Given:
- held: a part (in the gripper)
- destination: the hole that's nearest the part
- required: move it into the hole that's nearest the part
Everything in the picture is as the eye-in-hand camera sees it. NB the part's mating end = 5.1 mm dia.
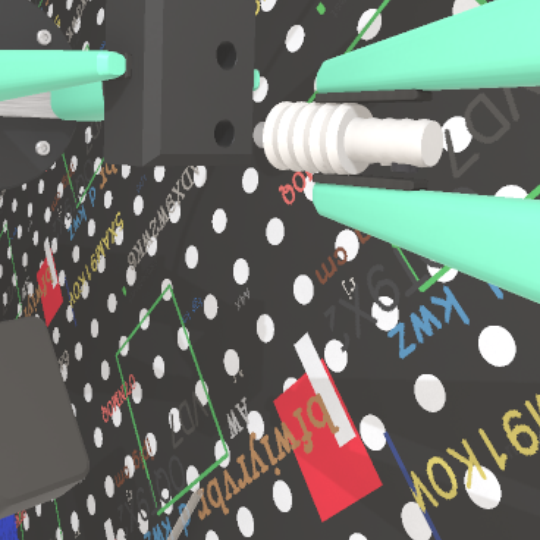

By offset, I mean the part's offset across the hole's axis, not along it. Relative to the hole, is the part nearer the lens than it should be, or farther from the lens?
Nearer

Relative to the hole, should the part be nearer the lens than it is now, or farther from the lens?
Farther

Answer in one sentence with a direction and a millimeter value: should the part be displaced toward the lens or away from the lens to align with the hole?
It should be displaced 1.1 mm away from the lens.

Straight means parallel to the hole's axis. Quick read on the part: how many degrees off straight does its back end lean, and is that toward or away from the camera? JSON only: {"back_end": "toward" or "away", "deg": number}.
{"back_end": "away", "deg": 2}

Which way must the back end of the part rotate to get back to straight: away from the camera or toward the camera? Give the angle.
Toward the camera, 2°
